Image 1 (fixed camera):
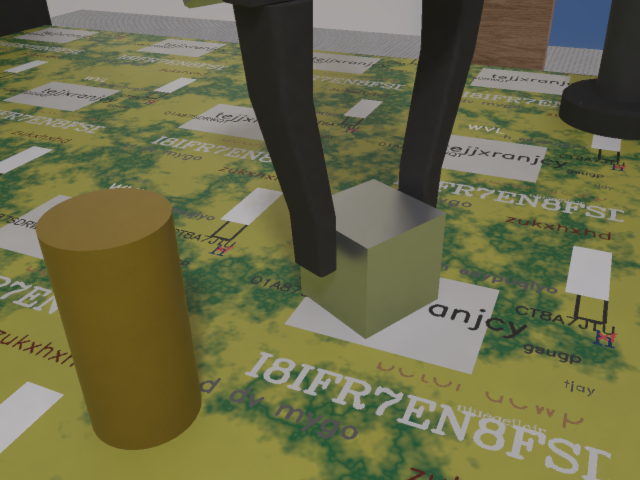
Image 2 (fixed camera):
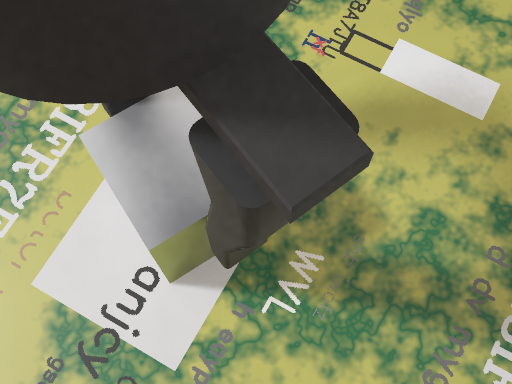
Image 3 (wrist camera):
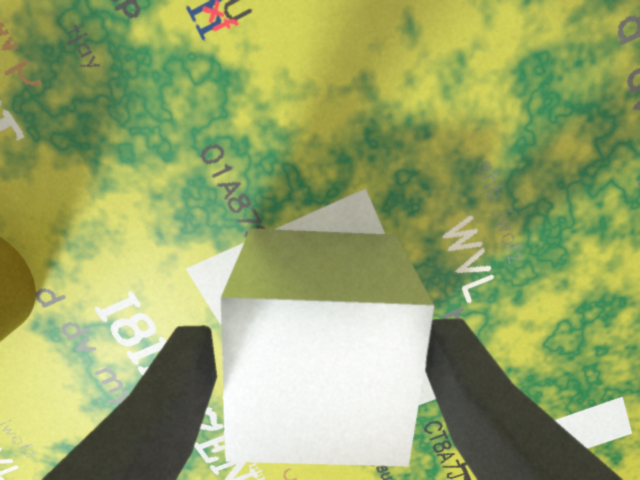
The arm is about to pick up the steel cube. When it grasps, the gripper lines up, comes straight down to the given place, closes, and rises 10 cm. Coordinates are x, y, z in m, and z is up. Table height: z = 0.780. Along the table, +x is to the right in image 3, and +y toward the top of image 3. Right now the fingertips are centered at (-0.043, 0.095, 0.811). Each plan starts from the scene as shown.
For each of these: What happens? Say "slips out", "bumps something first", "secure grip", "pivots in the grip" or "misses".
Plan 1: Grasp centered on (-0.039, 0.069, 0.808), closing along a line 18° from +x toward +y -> slips out
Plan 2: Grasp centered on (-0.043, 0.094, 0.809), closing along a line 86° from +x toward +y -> secure grip
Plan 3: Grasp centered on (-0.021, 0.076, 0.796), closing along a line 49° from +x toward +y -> slips out
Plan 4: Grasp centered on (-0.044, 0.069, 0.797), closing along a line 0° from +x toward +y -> secure grip
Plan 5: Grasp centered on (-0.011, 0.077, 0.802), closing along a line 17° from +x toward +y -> bumps something first
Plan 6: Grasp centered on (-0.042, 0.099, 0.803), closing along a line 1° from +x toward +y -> secure grip
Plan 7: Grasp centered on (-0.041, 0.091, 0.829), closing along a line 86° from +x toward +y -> misses
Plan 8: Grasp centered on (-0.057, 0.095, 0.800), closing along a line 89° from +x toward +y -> secure grip
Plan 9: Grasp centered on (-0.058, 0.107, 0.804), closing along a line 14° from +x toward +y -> bumps something first
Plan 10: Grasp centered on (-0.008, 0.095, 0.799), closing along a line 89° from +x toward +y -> misses
